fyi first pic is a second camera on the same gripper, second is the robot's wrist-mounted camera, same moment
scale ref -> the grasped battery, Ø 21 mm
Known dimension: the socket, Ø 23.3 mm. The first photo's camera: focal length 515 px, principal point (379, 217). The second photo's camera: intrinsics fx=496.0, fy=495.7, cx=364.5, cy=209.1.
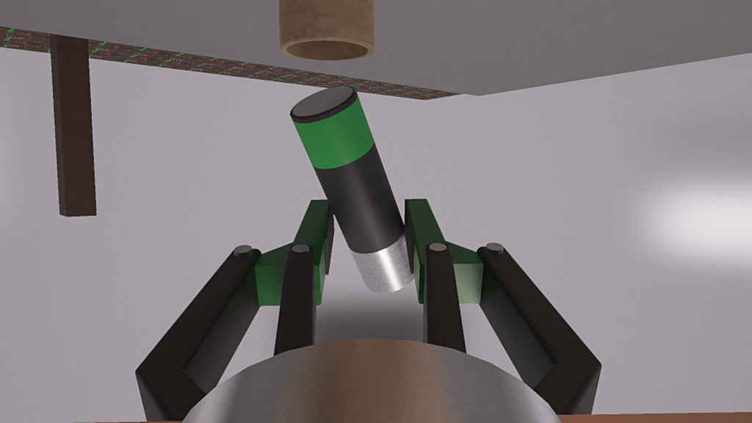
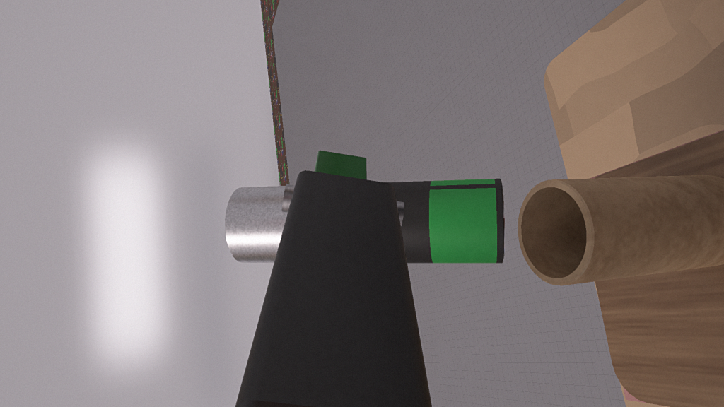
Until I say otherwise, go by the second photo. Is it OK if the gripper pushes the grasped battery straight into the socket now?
Not yet. Swing the grasped battery's rear end 4 deg down in the image and 34 deg toward the camera, pivoting on its tip. Shift the grasped battery 4 mm down in the image and 1 mm toward the camera. Then slide it straight in.

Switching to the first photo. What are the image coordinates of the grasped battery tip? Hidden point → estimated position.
(322, 100)

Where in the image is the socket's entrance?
(327, 51)

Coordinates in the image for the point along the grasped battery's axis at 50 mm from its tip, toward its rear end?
(374, 231)

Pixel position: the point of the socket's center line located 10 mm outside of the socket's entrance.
(328, 86)

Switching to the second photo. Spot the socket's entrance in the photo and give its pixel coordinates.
(551, 232)

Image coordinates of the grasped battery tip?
(502, 220)

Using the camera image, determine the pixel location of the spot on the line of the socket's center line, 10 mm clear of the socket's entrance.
(519, 235)

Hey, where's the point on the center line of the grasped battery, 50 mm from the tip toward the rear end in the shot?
(310, 223)

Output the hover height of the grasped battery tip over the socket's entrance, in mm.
13 mm

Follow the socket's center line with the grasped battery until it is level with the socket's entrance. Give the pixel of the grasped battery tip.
(545, 217)

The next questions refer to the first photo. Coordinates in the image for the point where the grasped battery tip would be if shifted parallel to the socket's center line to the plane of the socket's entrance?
(321, 54)

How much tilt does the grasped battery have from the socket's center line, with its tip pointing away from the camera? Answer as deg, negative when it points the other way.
-28
